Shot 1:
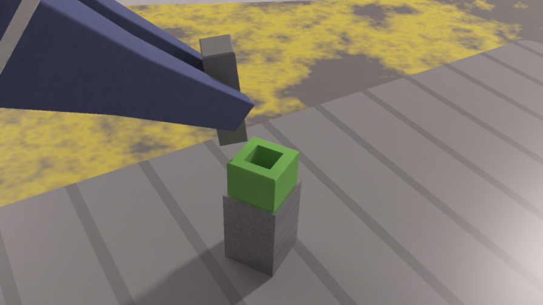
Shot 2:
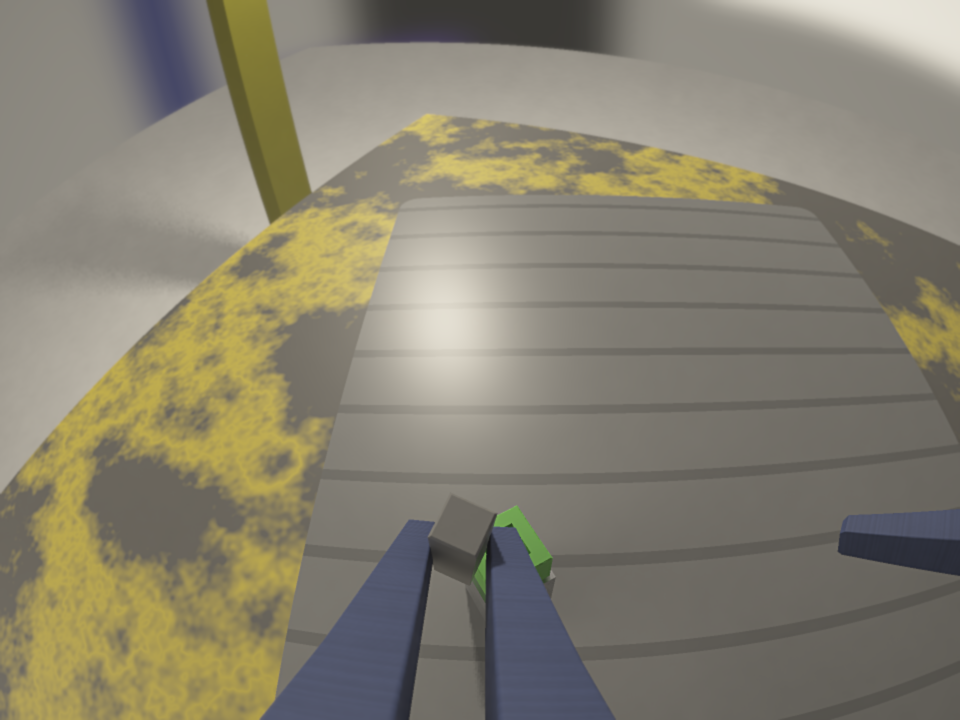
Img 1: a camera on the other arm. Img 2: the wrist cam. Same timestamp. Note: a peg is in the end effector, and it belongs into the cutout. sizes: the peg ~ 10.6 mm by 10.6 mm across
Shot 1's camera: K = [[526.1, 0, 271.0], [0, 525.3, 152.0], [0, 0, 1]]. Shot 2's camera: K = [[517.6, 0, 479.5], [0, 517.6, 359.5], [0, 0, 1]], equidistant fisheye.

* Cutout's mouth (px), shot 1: (263, 156)
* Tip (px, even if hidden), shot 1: (232, 134)
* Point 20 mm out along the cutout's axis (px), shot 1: (264, 112)
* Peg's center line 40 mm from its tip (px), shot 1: (217, 51)
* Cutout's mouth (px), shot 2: (504, 546)
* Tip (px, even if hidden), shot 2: (459, 561)
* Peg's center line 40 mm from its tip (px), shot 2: (462, 527)
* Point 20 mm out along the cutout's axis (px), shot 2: (503, 517)
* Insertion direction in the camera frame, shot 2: [0.06, 0.68, 0.73]
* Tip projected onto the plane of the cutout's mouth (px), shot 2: (461, 568)
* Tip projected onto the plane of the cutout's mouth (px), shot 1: (232, 145)
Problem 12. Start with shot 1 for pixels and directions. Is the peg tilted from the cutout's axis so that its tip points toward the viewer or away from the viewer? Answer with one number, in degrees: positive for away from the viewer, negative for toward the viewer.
11.1
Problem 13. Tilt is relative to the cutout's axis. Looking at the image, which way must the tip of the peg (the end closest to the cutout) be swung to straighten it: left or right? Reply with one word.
left
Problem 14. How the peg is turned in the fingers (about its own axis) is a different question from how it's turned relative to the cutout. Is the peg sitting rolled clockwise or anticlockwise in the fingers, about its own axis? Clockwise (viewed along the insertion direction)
Clockwise
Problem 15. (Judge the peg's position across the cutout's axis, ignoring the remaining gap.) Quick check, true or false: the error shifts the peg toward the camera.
False
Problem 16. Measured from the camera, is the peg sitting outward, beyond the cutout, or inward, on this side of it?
Outward
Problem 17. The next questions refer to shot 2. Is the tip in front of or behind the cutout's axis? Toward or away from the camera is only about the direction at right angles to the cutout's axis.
In front
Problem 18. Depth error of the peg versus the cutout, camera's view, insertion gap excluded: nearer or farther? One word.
nearer
